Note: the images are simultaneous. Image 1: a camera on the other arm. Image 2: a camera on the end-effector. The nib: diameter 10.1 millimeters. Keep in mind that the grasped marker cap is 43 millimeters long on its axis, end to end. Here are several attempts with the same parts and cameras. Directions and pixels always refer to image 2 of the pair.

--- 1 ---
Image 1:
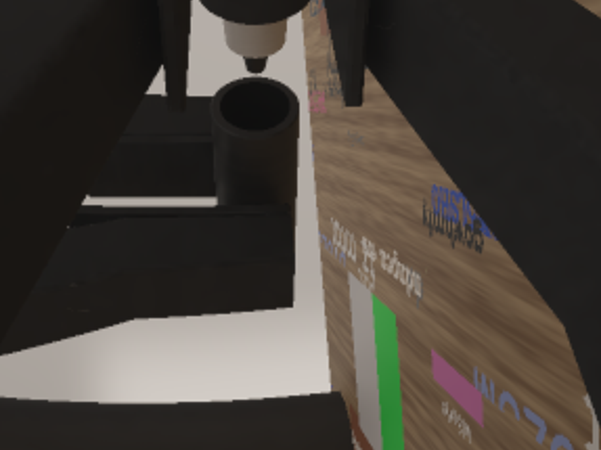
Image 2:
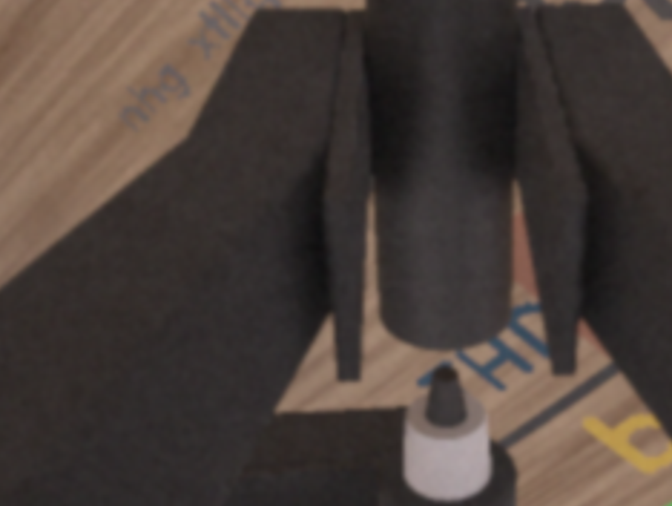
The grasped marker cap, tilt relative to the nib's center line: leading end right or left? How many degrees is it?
0 degrees
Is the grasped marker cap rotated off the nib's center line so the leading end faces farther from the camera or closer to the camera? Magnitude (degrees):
0 degrees
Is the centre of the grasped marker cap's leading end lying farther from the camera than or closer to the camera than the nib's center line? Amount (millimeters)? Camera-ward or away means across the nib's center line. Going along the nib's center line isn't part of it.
0 mm
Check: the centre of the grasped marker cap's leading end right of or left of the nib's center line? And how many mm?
0 mm
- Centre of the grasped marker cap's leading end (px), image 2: [445, 312]

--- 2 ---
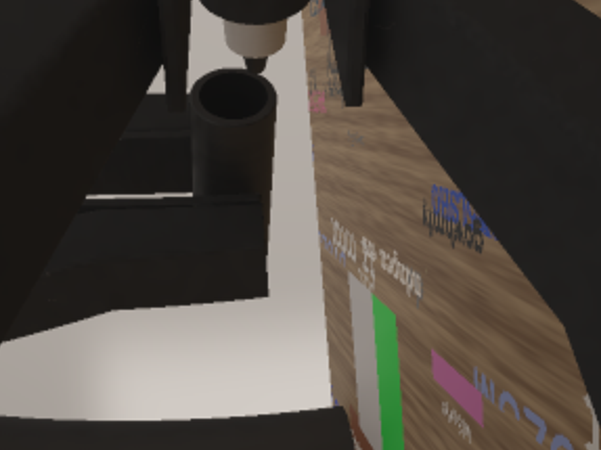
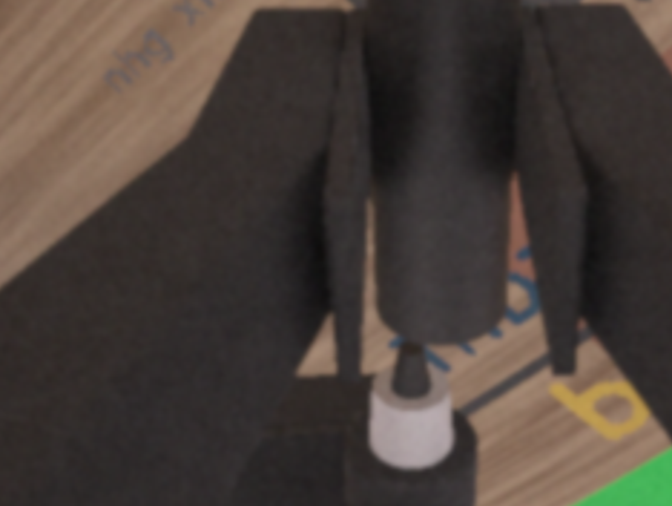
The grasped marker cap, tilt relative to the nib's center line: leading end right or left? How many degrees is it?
Right, 1 degree
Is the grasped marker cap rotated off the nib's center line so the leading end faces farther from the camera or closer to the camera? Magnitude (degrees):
Farther, 2 degrees
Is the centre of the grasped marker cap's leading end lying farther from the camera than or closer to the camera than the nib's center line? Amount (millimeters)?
Closer, 4 mm
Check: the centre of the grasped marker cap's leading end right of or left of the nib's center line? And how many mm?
Right, 3 mm
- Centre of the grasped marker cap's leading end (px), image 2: [441, 304]
